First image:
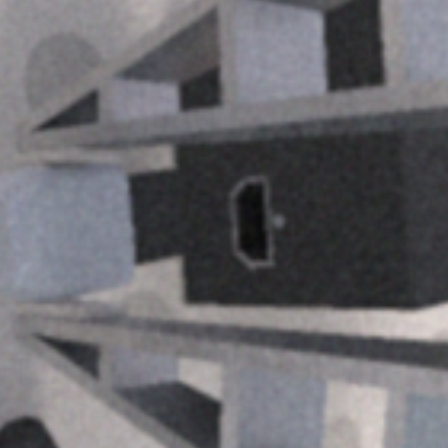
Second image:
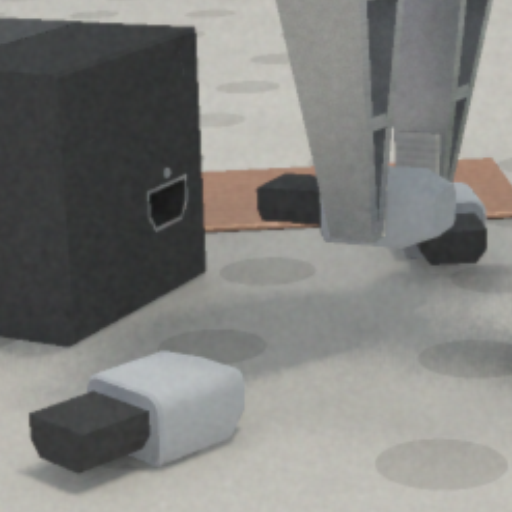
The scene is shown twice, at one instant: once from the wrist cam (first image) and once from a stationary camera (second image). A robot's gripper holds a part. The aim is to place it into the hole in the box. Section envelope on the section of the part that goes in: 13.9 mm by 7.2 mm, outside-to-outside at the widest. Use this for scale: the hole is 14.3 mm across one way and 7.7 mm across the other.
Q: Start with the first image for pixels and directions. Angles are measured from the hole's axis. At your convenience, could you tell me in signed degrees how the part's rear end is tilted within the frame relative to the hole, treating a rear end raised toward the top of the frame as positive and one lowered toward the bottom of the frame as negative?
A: -4°
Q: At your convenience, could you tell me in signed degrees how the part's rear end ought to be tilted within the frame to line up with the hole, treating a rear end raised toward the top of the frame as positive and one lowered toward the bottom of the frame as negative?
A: +4°
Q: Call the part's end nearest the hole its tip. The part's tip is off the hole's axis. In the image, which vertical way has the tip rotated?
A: Up
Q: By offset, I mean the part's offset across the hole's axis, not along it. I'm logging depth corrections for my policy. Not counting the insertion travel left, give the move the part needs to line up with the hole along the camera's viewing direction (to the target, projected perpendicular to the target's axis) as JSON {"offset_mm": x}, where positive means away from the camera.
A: {"offset_mm": 4.5}
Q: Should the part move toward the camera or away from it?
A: away
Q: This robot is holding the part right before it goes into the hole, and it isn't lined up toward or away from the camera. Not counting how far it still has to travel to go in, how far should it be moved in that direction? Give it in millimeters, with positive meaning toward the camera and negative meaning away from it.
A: -4.5 mm
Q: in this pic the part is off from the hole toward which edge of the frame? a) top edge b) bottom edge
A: a
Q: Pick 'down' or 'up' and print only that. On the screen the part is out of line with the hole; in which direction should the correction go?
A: down
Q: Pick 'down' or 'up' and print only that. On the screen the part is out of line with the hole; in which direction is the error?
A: up
